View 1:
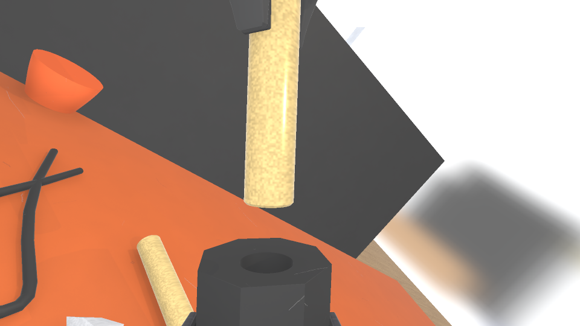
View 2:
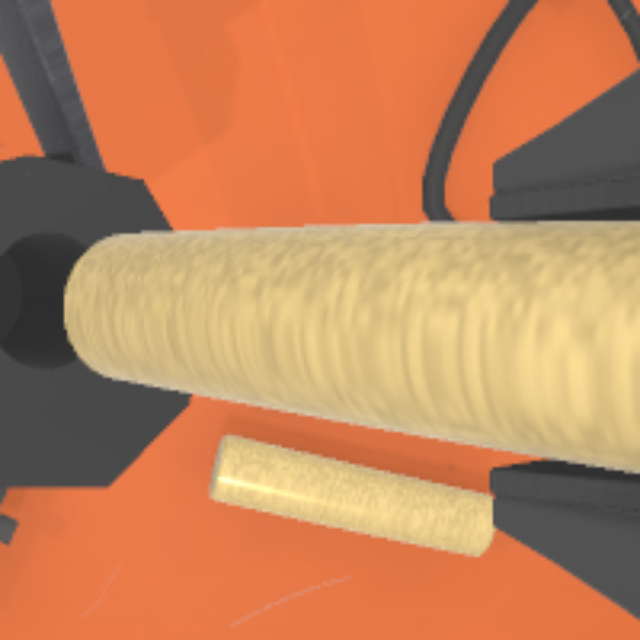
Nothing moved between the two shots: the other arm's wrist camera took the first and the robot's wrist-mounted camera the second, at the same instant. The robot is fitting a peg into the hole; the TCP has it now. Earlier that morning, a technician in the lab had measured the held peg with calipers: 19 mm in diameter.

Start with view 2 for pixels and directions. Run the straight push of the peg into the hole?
Yes. It's lined up and straight, so push it straight in.
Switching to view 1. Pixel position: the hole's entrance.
(266, 261)
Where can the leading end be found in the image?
(268, 203)
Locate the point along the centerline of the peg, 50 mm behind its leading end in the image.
(273, 72)
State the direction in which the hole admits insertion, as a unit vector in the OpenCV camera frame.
[-0.04, 1.00, 0.02]
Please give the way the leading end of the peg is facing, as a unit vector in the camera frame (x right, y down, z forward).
[-0.04, 1.00, 0.02]
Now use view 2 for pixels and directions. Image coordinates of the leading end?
(124, 306)
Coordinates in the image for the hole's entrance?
(48, 300)
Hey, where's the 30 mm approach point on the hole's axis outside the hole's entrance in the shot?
(154, 308)
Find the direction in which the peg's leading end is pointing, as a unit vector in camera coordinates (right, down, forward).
[-0.69, -0.07, 0.72]
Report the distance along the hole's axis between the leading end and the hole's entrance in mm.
22.6 mm
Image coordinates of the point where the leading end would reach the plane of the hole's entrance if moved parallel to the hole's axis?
(48, 300)
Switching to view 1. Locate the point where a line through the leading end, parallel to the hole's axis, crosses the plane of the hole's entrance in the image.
(266, 261)
